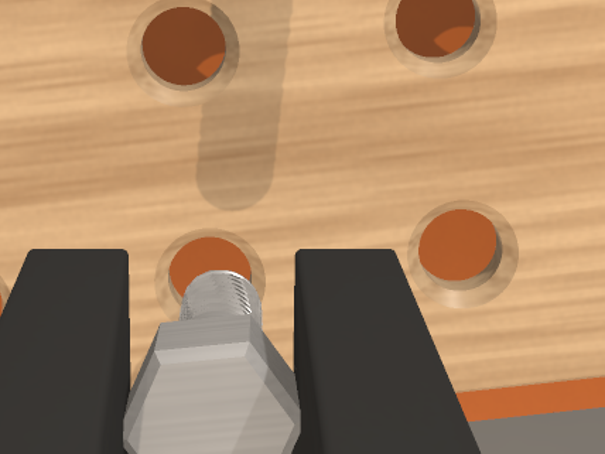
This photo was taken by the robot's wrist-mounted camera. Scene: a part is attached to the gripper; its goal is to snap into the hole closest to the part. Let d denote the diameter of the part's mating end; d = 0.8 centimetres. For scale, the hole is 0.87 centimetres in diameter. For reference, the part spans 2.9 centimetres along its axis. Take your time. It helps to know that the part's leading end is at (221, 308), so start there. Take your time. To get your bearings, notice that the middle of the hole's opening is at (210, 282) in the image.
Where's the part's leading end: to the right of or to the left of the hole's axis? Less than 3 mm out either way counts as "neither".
neither

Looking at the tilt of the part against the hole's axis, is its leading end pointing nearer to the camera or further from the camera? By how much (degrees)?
3 deg further

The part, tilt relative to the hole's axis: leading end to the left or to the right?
Right

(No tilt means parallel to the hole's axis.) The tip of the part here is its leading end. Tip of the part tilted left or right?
Right

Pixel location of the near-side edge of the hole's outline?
(209, 241)

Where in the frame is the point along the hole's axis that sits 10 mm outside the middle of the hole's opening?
(209, 320)

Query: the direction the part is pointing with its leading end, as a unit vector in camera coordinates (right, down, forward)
[0.03, -0.04, 1.00]

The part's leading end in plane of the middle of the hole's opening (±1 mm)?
No

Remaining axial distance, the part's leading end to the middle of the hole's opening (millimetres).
6.9 mm

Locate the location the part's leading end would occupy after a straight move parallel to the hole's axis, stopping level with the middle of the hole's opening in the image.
(221, 282)

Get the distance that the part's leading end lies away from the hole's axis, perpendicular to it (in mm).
1.1
